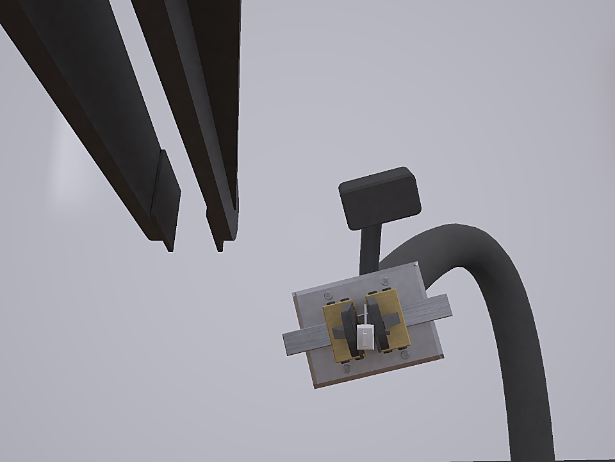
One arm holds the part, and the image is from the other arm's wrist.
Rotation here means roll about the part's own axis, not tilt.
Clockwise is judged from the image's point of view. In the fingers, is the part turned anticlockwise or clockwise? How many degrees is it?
14° clockwise

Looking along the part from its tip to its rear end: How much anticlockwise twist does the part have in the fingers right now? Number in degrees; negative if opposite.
-14

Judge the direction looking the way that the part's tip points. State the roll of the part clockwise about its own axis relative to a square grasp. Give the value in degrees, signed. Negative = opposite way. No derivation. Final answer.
-14
